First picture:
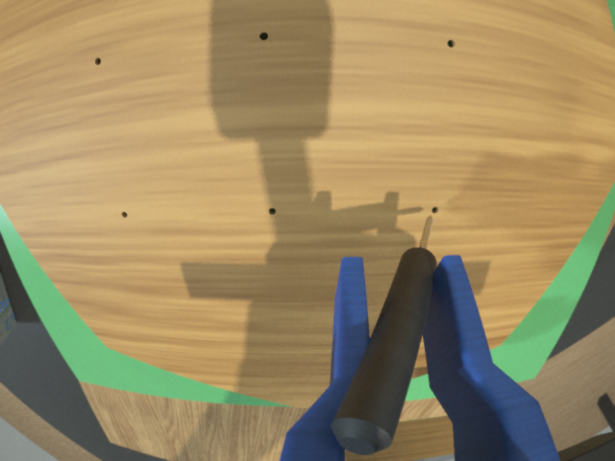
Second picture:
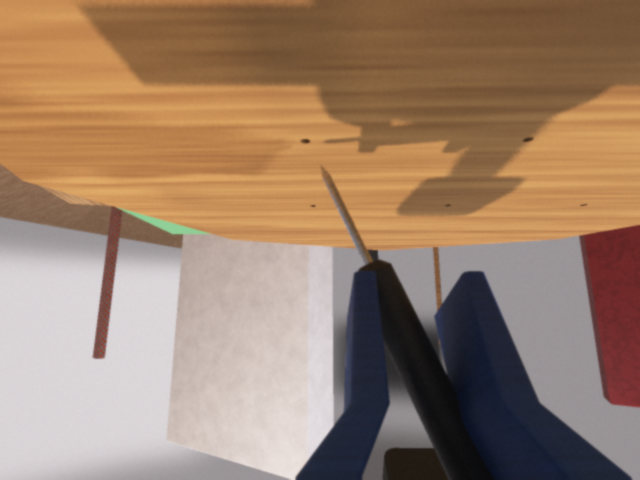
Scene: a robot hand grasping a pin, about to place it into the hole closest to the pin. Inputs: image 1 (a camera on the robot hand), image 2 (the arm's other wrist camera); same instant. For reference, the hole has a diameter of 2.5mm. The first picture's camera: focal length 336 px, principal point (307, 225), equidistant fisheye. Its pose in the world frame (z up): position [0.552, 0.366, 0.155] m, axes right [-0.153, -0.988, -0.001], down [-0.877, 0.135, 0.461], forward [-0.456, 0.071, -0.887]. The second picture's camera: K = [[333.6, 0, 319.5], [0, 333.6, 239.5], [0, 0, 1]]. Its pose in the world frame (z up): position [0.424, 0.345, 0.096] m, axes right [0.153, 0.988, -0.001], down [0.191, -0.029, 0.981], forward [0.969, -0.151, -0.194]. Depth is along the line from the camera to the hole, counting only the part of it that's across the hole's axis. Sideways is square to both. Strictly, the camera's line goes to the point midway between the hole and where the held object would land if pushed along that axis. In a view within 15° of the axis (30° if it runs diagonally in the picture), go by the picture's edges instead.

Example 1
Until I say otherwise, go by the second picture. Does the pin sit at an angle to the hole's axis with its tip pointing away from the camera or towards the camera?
Away
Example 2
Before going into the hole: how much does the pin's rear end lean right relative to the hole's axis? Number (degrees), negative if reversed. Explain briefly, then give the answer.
Tip at (321, 165)
50 mm back along its center line: (414, 357)
If it were straight, that would be at (321, 378)
The difference has a component of 93.0 px right
At about 4.51 px/mm, that's 93.0 / 4.51 = 20.6 mm
Its rear end leans asin(20.6 / 50) = 24° that way, so its tip points left
So: 24
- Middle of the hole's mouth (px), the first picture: (435, 210)
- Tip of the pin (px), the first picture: (430, 215)
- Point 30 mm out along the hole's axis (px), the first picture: (470, 257)
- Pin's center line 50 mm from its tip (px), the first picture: (402, 317)
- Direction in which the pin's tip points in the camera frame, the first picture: [0.41, -0.44, 0.80]
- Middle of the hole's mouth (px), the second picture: (305, 141)
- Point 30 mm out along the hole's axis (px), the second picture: (304, 259)
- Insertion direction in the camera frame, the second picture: [0.00, -0.98, 0.19]
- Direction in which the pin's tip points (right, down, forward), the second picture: [-0.41, -0.89, 0.19]
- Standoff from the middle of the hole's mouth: 6.2 mm
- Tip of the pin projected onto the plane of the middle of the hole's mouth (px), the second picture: (321, 142)
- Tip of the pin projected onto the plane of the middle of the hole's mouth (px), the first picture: (424, 207)
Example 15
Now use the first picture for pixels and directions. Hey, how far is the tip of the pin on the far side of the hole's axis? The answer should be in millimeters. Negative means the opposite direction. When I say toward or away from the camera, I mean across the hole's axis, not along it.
-3.3
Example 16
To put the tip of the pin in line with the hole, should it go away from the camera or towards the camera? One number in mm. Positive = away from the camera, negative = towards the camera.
3.3
